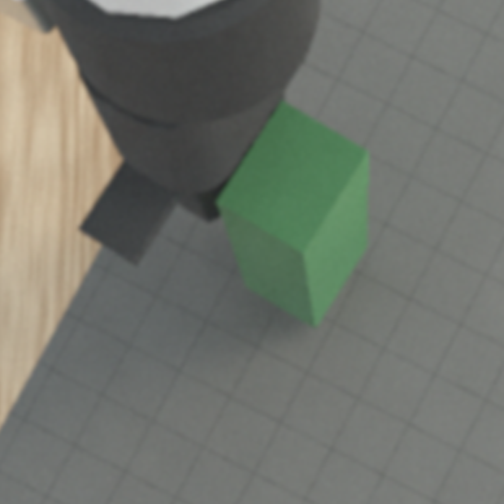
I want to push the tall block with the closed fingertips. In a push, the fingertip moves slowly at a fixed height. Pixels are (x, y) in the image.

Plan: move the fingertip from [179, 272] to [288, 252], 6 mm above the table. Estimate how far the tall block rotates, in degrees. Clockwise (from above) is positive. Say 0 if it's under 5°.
0
